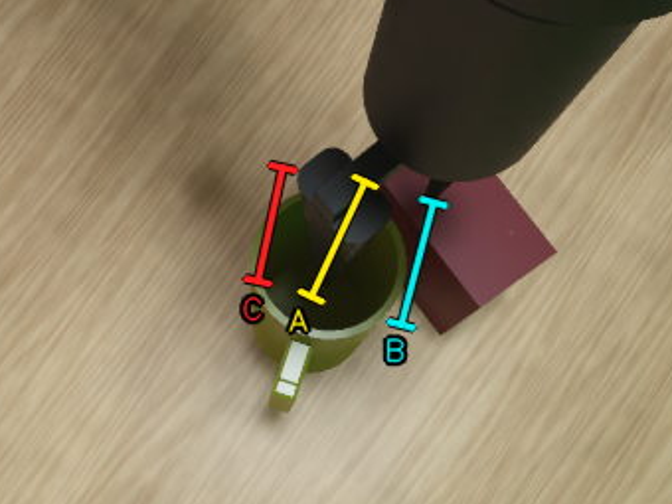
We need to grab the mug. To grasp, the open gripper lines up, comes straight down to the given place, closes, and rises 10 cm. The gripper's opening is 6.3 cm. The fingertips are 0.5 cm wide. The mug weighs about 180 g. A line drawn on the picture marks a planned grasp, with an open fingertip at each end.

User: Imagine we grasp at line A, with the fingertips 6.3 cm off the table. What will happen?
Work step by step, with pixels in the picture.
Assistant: Open fingertips: [311, 296] and [365, 181]
Way in: clear.
The fingers overlap it by 2.0 cm from their tips.
Width at the pads: 0.3 cm
Once gripped, the pads press on it head-on.
Weight: about 180 g
Center of mass: [312, 308], 3.9 cm horizontally from the middle of where it's gripped
The pads can hold that.
Answer: It's held firmly, and lifts cleanly.
